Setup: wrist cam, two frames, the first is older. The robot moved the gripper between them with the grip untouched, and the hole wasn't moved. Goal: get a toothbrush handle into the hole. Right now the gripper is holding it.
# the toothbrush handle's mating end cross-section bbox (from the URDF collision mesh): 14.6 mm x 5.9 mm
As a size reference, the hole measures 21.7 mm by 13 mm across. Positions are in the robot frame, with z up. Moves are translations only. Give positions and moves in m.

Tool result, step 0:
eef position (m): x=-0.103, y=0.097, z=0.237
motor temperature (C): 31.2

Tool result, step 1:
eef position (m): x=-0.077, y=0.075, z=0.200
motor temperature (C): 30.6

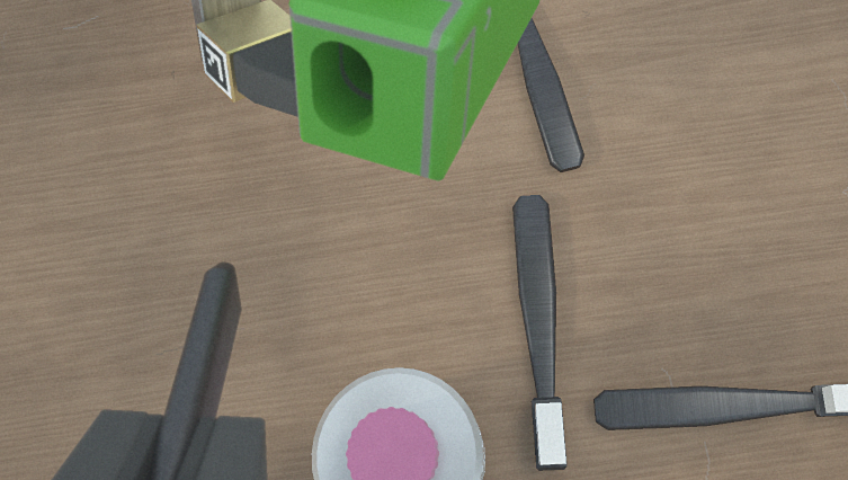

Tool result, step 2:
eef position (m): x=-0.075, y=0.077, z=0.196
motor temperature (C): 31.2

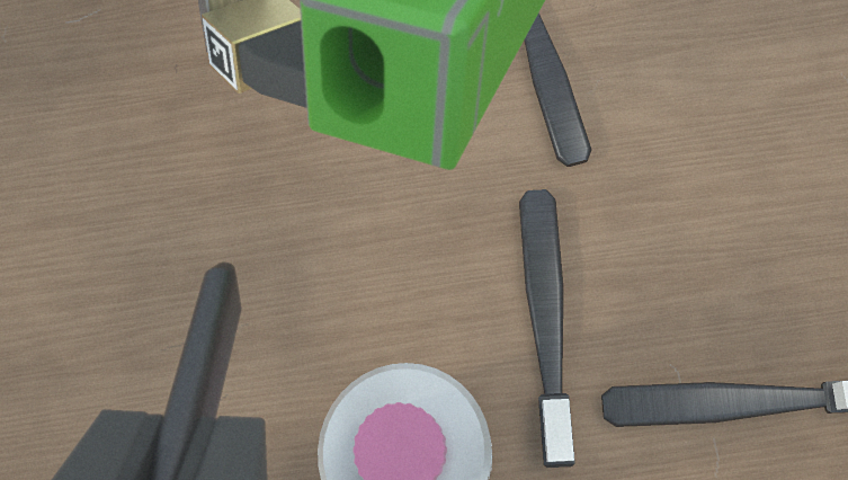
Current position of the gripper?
x=-0.075, y=0.077, z=0.196

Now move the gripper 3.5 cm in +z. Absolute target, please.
x=-0.075, y=0.077, z=0.231
